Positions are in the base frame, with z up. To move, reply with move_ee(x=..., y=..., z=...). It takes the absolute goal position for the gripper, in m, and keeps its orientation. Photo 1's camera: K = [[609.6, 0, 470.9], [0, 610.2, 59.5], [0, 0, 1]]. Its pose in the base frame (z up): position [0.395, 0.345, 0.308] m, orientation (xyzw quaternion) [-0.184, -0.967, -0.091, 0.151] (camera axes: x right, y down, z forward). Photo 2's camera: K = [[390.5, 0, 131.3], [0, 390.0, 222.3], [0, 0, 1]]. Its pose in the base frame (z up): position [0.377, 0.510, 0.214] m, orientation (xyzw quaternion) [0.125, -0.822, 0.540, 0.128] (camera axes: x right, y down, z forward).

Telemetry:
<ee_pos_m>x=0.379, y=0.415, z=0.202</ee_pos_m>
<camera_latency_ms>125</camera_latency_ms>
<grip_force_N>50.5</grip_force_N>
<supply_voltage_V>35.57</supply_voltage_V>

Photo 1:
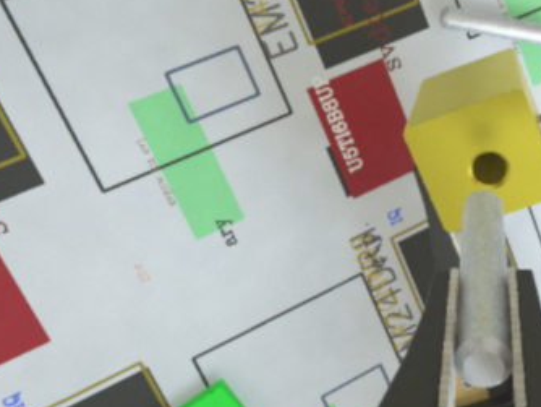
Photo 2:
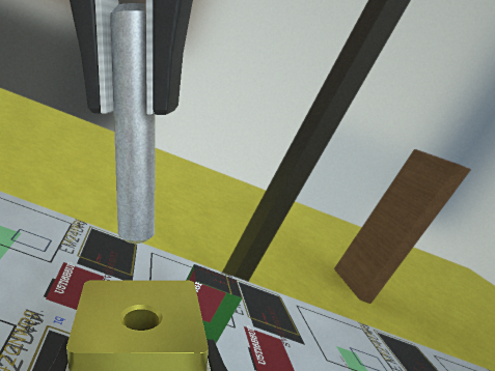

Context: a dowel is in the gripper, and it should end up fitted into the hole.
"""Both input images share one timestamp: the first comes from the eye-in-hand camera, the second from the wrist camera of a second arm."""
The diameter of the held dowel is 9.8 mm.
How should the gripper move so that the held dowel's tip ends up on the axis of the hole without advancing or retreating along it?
move_ee(x=0.378, y=0.417, z=0.202)
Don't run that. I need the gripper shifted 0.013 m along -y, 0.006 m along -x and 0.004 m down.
move_ee(x=0.373, y=0.402, z=0.198)
